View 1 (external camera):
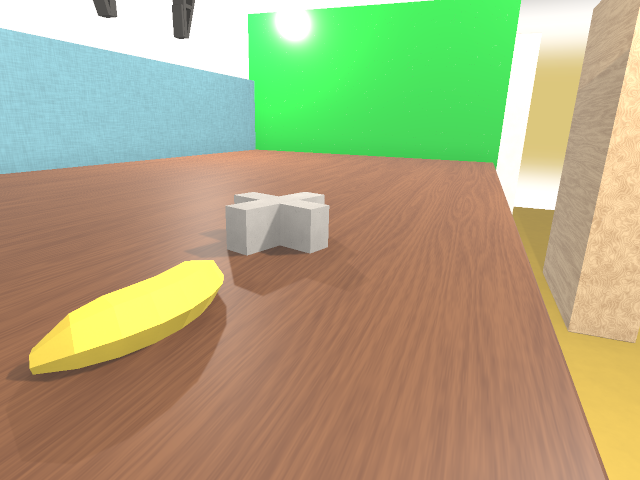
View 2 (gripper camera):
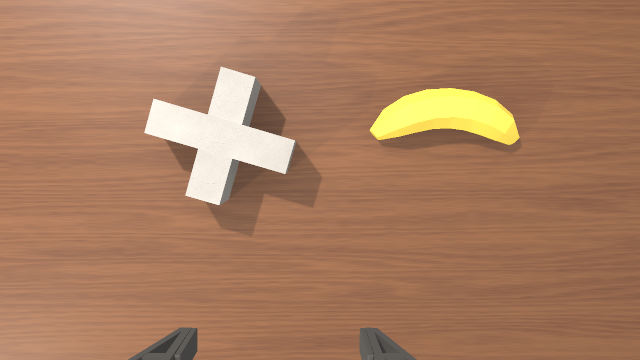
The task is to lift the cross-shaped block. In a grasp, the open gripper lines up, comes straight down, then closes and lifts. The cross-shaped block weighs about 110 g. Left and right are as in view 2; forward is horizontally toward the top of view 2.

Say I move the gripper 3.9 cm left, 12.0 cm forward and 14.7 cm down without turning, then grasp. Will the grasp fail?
No

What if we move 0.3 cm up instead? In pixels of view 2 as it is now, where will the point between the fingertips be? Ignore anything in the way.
[278, 342]

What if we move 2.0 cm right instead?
[331, 338]

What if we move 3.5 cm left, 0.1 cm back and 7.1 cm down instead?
[222, 285]
